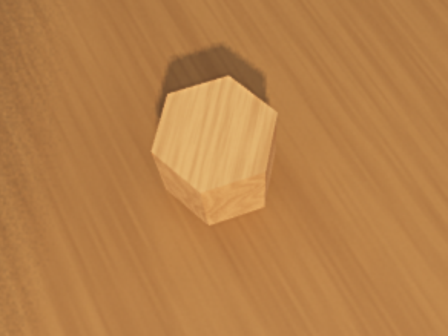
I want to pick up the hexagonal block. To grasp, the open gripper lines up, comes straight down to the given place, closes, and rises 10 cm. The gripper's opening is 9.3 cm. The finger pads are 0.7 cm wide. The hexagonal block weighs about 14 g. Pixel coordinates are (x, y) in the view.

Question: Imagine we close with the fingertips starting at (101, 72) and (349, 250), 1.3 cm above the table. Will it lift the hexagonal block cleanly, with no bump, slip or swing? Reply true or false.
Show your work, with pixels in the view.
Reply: Way in: clear.
The fingers overlap it by 1.5 cm from their tips.
Width at the pads: 3.5 cm
Once gripped, the pads press on it head-on.
Weight: about 14 g
Center of mass: (218, 153), 0.1 cm horizontally from the middle of where it's gripped
The pads can hold that.
Answer: true
